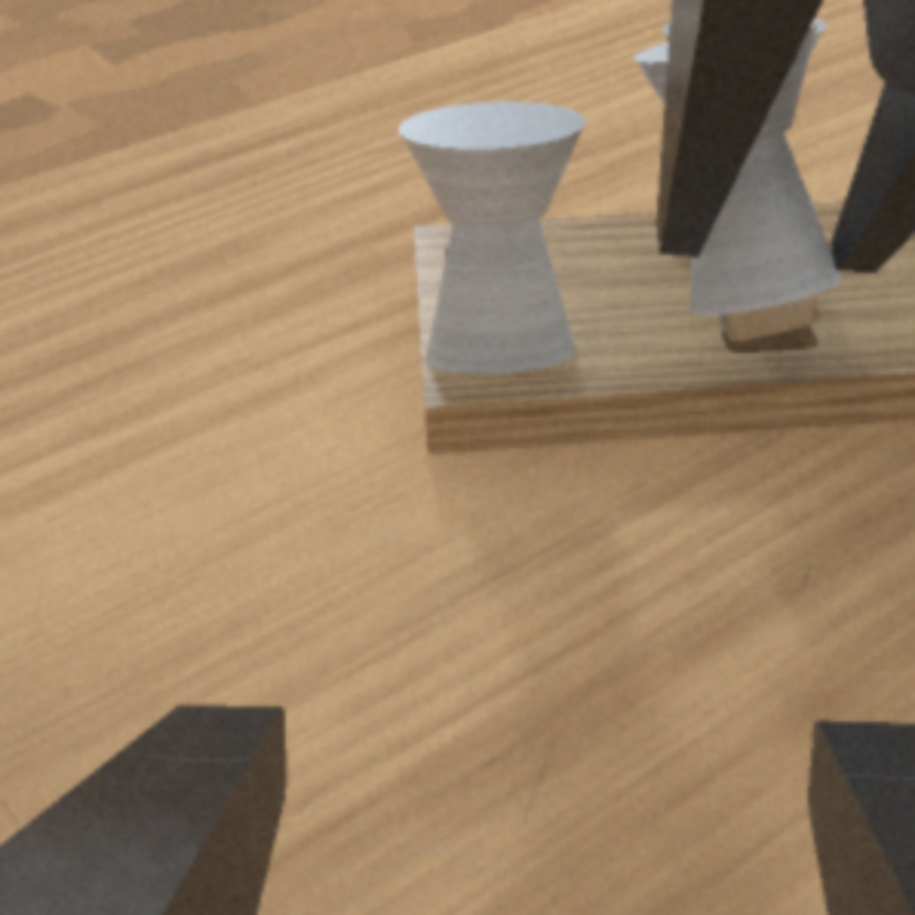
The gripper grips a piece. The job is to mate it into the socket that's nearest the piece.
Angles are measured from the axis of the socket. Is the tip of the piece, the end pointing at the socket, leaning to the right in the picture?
Yes
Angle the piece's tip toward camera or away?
away
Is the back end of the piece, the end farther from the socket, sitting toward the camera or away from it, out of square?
Away from it
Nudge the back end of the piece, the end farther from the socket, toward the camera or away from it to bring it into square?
Toward the camera
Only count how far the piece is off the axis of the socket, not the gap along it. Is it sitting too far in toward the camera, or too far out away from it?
Too far in toward the camera
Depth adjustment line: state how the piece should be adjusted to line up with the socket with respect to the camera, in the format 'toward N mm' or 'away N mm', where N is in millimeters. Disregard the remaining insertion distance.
away 7.8 mm
